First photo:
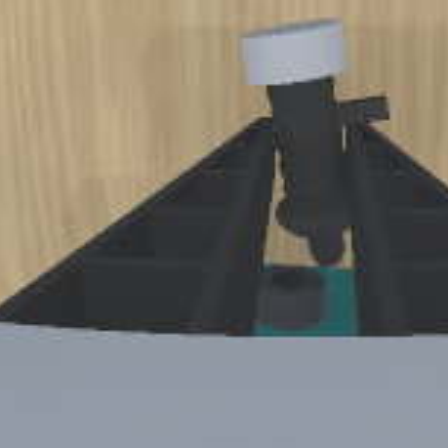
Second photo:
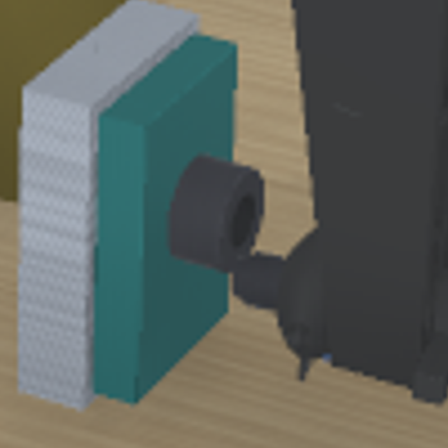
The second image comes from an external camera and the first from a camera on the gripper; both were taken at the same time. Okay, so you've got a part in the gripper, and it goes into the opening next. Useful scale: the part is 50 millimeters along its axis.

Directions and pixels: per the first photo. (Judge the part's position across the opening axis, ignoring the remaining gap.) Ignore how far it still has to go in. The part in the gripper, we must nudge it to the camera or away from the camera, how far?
To the camera, 3.4 mm.
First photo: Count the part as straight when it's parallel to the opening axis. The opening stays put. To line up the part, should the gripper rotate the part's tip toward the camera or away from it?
Rotate the tip 3° away from the camera.
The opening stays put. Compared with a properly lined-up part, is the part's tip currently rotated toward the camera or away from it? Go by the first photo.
The tip is rotated 3° toward the camera.
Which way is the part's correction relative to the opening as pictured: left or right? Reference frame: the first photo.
Left
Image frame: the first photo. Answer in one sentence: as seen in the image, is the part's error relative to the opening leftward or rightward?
Its error is rightward.
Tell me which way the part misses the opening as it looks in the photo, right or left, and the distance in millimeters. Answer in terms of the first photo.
Right, 8.2 millimeters
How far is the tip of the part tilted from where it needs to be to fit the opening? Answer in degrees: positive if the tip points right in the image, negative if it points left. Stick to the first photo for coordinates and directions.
+11°
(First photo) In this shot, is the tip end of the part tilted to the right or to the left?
It's tilted to the right.
